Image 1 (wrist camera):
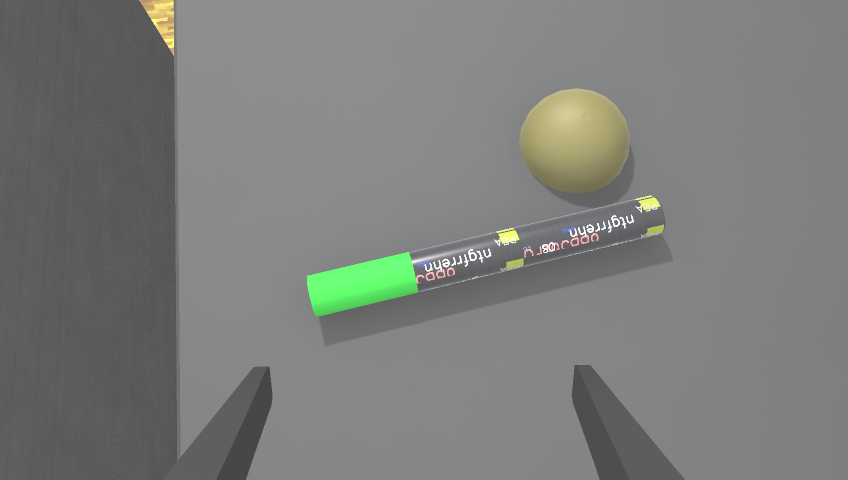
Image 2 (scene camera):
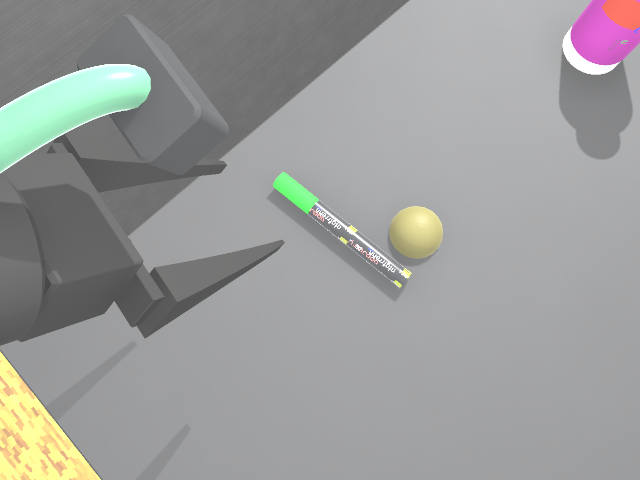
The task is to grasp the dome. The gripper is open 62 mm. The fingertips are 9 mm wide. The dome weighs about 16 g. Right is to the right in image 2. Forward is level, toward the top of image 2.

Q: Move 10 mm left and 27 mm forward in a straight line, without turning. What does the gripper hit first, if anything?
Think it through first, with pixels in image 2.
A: Path of the gripper's tip: [251, 205] to [237, 165]
Height above the table: 113 mm to 113 mm
Nothing is in the way.
Answer: Nothing
